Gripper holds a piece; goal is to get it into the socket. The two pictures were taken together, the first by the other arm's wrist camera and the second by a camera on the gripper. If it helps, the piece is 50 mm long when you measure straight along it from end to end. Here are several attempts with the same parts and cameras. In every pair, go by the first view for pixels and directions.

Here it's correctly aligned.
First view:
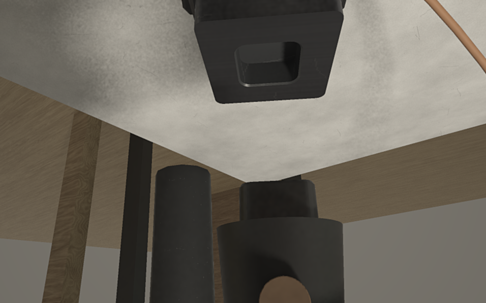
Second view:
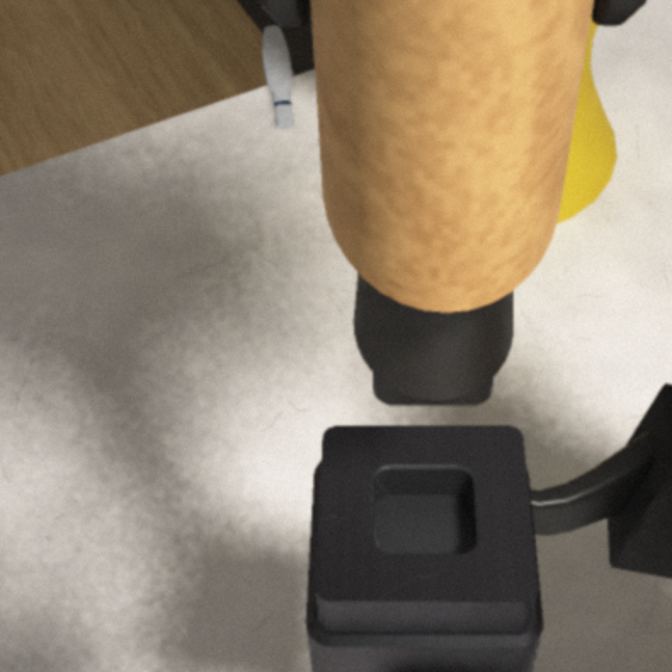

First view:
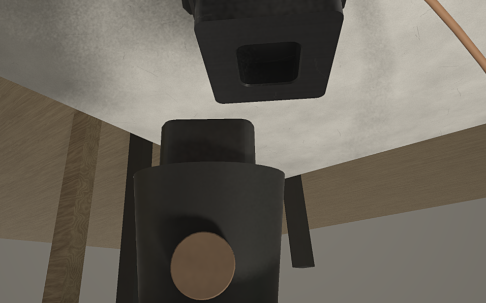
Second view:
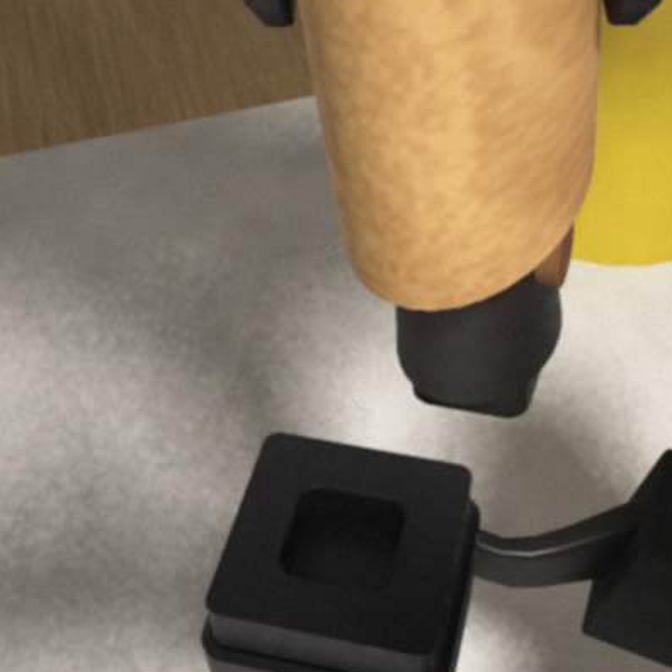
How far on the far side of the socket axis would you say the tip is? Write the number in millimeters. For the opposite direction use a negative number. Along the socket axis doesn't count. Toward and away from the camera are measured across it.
-11.6
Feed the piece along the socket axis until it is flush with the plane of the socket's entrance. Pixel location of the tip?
[214, 20]

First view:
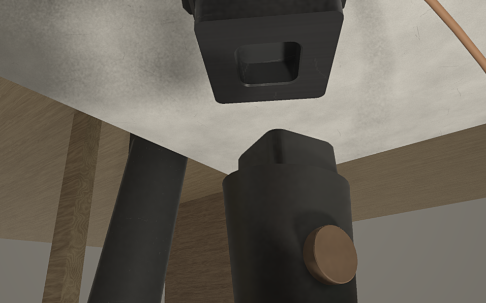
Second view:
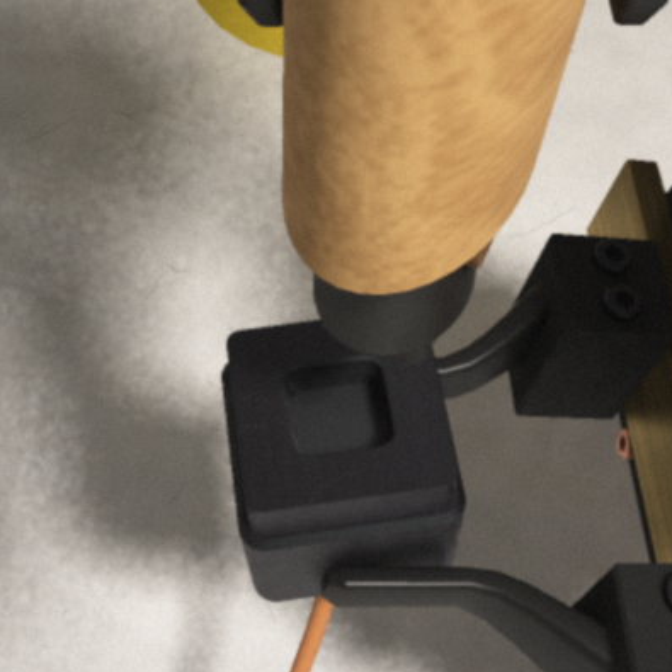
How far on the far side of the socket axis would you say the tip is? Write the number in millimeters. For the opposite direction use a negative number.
-5.3
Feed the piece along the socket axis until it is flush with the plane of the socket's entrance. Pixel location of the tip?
[276, 46]
